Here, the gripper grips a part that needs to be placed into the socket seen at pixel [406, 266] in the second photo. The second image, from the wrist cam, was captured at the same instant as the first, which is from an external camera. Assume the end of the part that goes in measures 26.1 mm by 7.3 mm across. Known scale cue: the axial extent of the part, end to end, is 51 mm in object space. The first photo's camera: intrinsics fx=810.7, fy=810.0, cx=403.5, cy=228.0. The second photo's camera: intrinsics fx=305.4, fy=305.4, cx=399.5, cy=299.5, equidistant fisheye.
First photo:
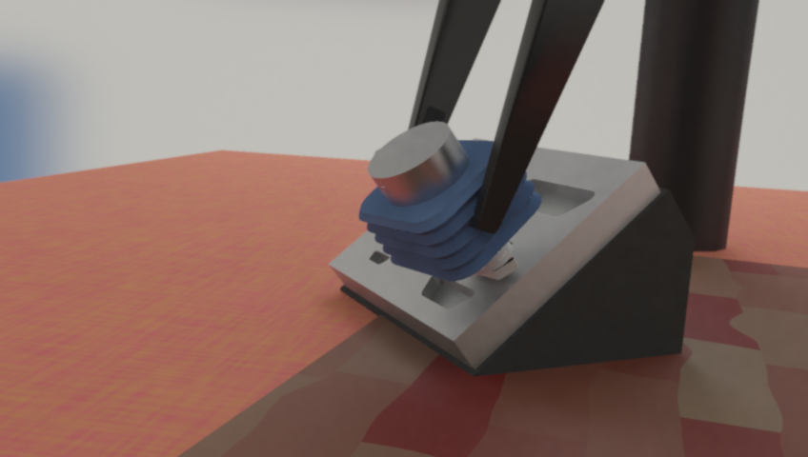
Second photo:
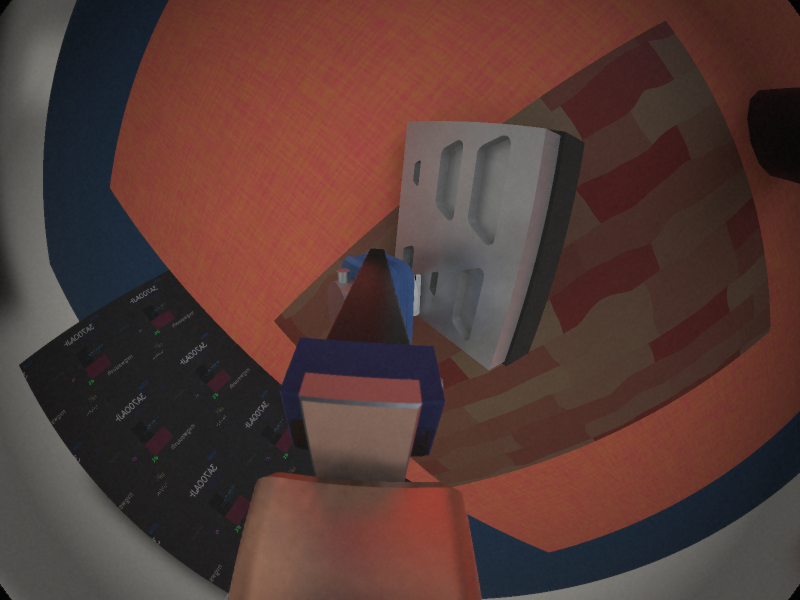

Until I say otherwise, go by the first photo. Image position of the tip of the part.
(489, 268)
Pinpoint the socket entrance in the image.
(444, 291)
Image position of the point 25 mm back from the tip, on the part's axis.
(451, 212)
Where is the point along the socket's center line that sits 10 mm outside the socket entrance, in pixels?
(429, 270)
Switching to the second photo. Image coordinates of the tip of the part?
(416, 293)
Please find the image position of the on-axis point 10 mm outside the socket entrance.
(393, 268)
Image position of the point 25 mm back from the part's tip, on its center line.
(380, 302)
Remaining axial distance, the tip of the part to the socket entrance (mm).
1.6 mm
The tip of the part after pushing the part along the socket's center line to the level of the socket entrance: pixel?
(418, 292)
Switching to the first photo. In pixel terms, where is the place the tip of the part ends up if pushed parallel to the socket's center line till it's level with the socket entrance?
(491, 272)
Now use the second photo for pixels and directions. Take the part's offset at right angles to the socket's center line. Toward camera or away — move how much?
6.6 mm away from the camera.
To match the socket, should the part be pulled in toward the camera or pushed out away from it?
Pushed out
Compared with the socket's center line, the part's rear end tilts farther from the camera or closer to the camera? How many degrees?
1° farther
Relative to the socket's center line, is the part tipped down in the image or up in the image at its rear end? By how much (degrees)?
0°
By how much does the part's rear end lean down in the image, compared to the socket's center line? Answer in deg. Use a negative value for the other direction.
0
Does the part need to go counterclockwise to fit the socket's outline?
No
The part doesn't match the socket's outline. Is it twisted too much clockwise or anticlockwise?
anticlockwise
